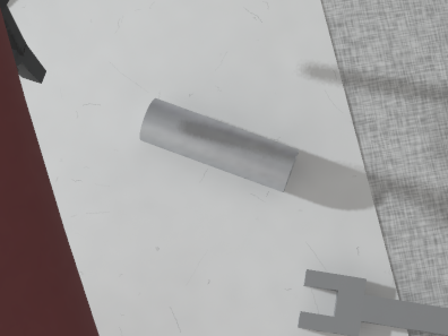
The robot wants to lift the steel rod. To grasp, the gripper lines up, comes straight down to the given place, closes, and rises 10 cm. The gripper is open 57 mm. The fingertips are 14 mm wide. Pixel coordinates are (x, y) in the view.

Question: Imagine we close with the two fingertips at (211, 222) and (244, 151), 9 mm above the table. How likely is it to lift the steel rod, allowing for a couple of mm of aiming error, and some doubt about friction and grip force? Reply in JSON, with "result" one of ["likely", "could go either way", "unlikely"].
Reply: {"result": "unlikely"}
